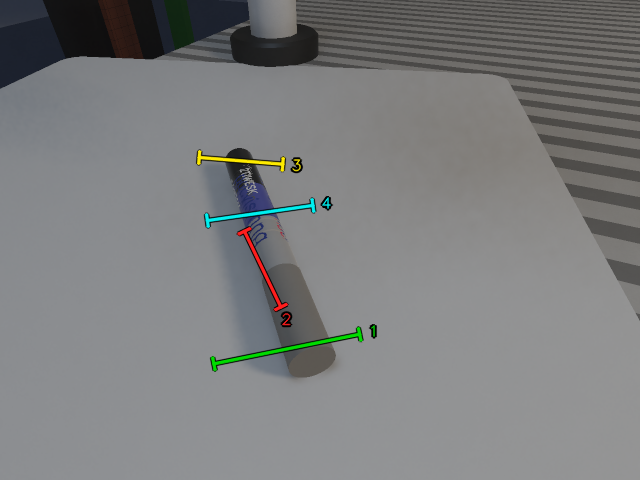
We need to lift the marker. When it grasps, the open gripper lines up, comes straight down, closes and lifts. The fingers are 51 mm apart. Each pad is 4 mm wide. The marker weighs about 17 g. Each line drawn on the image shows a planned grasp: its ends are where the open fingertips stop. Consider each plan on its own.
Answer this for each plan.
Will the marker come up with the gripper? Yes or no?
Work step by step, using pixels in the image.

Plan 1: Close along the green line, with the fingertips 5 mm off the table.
Open fingertips: (213, 363) and (359, 334)
Way in: clear.
The fingers overlap it by 11 mm from their tips.
Width at the pads: 15 mm
Once gripped, the pads press on it head-on.
Weight: about 17 g
Center of mass: (265, 233), 60 mm horizontally from the middle of where it's gripped
The pads can hold that.
Answer: Yes

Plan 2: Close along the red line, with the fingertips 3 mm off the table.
Open fingertips: (244, 231) and (280, 307)
Way in: a finger hits the marker at (286, 288).
Answer: No

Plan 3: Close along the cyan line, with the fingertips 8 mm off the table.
Open fingertips: (207, 220) and (312, 205)
Way in: clear.
The fingers overlap it by 8 mm from their tips.
Width at the pads: 15 mm
Once gripped, the pads press on it head-on.
Weight: about 17 g
Center of mass: (265, 233), 17 mm horizontally from the middle of where it's gripped
The pads can hold that.
Answer: Yes
